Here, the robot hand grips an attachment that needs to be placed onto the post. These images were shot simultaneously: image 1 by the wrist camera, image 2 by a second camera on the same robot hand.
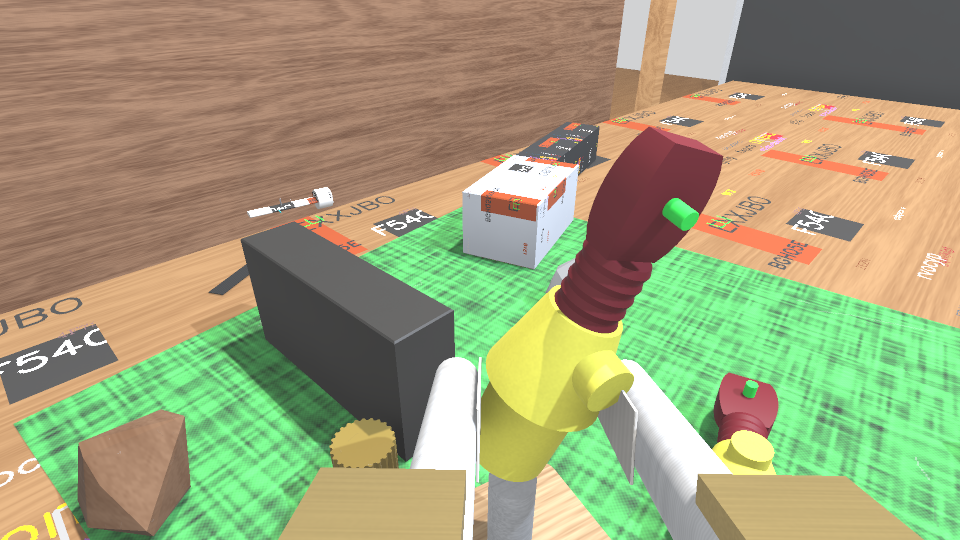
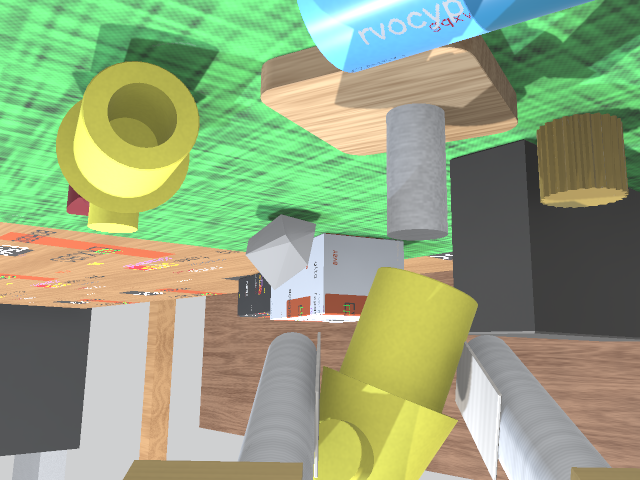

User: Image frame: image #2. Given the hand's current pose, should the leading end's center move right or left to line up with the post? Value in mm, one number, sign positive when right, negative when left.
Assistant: -2
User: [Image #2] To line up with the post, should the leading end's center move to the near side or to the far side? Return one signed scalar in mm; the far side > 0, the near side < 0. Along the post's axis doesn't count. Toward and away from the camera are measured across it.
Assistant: -2
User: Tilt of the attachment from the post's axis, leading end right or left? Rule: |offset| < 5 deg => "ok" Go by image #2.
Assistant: Right
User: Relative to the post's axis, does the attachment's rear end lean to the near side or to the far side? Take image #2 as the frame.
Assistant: Near side
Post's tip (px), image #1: (512, 478)
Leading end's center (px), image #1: (505, 444)
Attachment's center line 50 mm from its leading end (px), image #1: (592, 299)
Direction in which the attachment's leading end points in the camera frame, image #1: [-0.36, 0.80, 0.48]
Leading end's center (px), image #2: (427, 286)
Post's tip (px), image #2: (417, 235)
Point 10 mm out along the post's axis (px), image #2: (418, 280)
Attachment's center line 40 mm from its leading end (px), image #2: (363, 465)
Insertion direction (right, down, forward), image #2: [0.01, -0.98, 0.20]
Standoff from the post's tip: 11 mm
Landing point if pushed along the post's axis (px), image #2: (426, 236)
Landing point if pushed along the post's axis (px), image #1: (504, 472)
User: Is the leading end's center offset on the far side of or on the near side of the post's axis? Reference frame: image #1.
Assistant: Far side
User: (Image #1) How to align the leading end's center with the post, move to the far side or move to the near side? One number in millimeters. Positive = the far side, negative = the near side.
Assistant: -2
